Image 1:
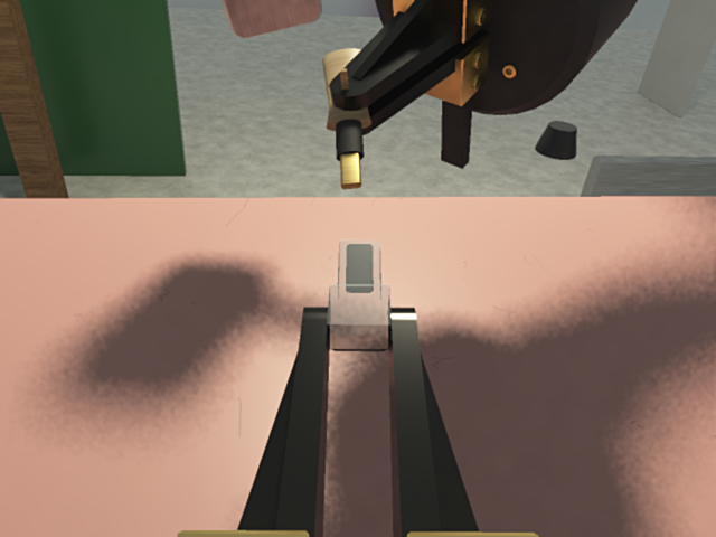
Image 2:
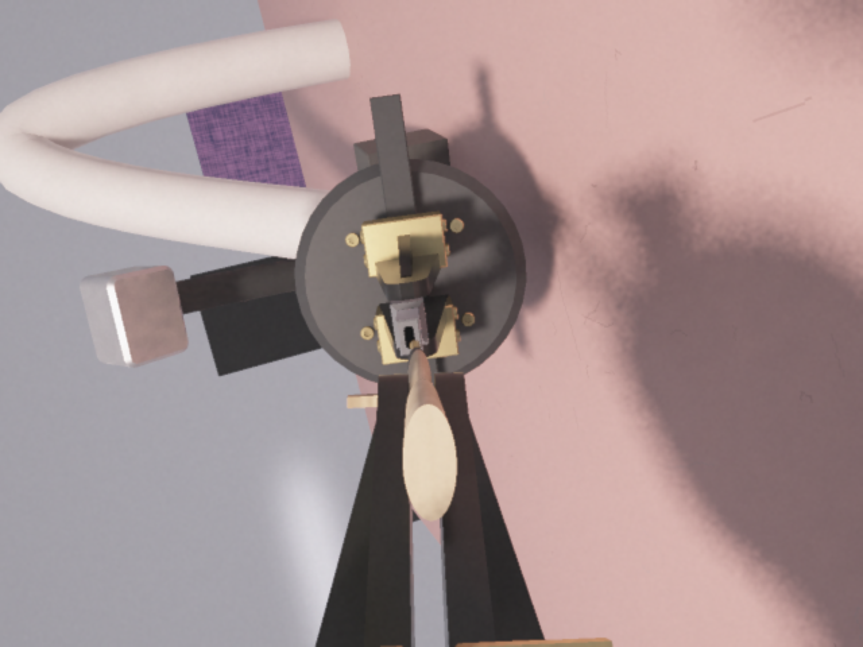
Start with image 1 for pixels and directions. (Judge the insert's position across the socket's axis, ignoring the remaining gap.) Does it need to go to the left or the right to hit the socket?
right
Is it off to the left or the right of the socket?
left
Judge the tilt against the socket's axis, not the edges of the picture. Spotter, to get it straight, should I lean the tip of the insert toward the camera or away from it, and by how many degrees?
Away from the camera, 2°
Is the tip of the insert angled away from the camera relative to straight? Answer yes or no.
no
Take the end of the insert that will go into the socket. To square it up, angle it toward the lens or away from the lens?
Away from the lens
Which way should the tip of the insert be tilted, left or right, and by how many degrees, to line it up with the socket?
Left, 2 degrees
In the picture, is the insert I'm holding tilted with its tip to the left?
No
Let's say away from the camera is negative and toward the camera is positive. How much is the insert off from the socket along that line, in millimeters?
-1.6 mm
